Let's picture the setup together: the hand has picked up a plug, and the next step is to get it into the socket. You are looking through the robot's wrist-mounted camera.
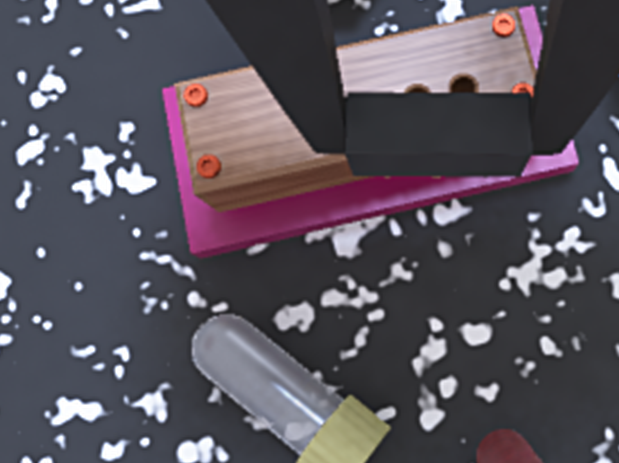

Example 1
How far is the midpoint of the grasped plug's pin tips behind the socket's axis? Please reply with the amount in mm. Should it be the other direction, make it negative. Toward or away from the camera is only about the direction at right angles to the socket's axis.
-18.9
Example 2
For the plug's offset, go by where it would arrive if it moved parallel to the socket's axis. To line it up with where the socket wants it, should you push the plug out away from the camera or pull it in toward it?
Push out
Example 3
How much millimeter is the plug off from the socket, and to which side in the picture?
4.0 mm to the right
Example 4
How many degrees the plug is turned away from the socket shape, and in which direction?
14° clockwise
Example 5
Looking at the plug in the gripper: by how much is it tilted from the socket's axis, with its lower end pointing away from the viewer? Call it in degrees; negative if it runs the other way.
0
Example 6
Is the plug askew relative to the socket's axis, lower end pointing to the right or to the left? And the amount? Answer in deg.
Left, 1 degree
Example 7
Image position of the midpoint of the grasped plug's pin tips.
(436, 168)
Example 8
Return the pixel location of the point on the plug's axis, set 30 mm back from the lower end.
(437, 129)
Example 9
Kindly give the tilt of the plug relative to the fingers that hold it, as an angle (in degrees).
14 degrees
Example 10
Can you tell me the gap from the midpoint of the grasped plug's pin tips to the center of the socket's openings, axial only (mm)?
1.3 mm
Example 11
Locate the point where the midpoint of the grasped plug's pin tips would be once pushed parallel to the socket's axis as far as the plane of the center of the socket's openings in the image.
(436, 169)
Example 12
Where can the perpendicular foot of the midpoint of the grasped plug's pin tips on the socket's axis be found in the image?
(417, 96)
